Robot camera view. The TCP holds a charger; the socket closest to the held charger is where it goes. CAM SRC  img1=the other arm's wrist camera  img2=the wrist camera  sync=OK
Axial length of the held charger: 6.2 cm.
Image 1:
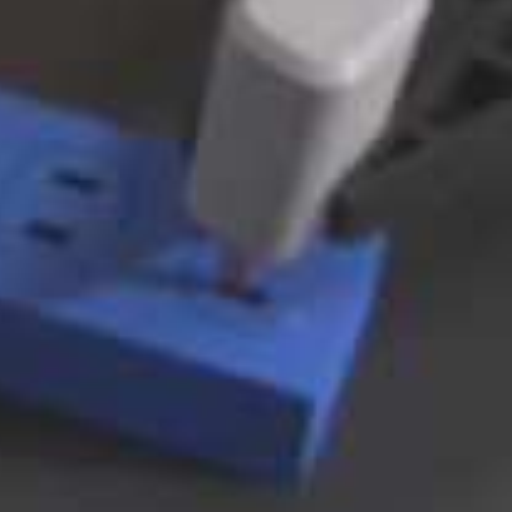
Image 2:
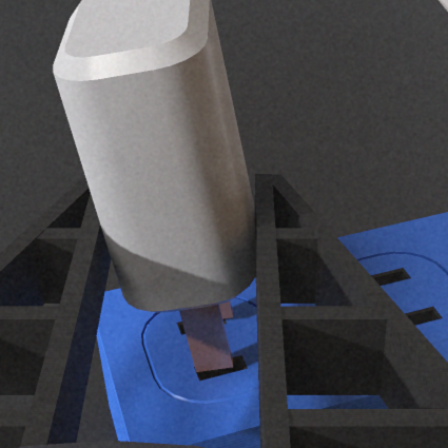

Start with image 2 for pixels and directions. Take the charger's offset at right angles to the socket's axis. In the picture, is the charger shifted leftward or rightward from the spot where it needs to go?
It's shifted rightward.
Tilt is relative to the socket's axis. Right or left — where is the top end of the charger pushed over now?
It is pushed over to the left.
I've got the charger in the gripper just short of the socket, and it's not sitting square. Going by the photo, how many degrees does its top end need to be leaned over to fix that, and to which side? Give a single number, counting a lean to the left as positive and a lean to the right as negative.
-6.5°
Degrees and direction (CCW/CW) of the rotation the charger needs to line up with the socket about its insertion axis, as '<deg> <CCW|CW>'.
16.6 CCW
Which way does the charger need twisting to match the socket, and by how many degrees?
Counterclockwise, 16.6°
